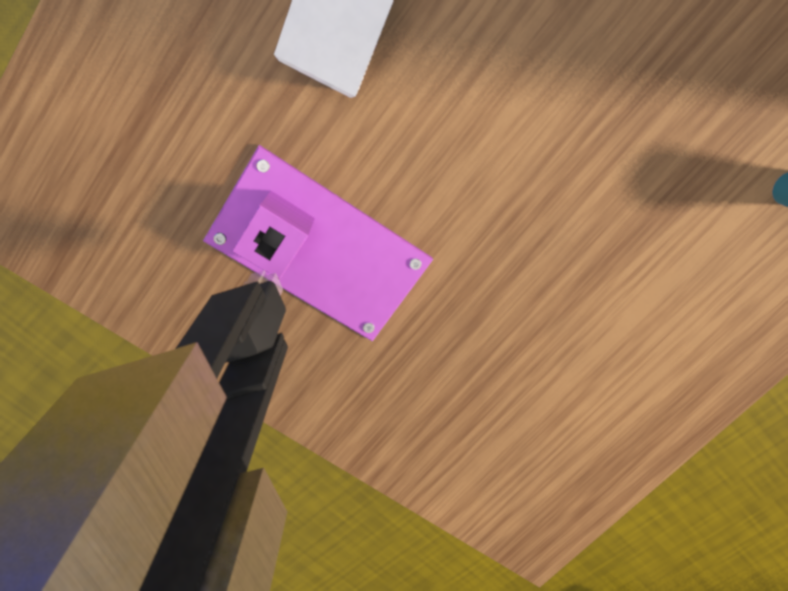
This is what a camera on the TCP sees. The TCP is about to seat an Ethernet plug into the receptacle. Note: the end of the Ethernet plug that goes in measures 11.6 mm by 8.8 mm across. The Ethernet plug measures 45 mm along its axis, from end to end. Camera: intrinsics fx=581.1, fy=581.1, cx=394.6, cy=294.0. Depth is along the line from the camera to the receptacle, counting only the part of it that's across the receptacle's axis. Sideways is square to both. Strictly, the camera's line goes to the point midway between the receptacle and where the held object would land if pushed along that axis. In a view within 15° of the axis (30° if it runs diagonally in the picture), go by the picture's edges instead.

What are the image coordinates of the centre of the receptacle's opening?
(269, 243)
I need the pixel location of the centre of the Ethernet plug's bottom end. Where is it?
(264, 285)
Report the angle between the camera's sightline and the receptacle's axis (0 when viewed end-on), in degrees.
20
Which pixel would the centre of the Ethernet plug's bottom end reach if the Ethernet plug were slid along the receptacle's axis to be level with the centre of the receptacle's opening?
(273, 265)
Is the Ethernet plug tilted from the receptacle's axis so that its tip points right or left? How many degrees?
0°
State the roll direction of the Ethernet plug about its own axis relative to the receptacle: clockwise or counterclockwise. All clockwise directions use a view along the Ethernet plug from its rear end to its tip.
Clockwise
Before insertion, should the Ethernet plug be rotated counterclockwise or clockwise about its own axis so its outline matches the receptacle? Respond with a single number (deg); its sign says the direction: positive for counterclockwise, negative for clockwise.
38
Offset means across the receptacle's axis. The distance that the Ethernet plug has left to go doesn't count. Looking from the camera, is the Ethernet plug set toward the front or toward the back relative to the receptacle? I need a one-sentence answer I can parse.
It is set toward the back.
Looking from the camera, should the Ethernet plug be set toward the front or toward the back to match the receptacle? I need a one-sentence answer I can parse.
It should be set toward the front.
